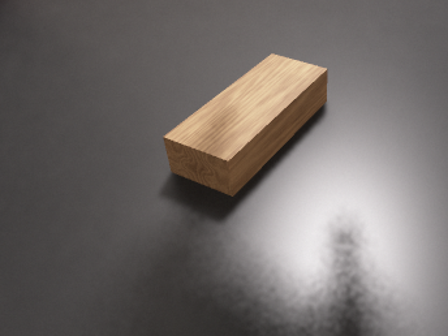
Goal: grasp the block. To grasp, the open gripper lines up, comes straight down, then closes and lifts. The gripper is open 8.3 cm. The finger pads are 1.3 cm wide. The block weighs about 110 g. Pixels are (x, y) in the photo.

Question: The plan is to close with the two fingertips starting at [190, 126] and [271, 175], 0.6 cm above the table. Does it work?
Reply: Yes.
